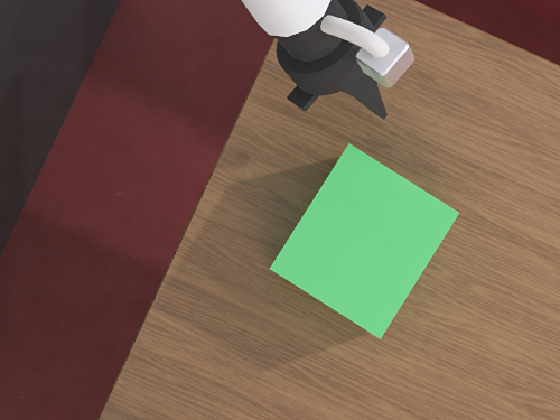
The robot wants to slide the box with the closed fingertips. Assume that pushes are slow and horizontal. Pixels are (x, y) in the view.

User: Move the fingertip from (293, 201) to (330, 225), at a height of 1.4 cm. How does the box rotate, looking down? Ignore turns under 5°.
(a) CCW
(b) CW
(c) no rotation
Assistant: c
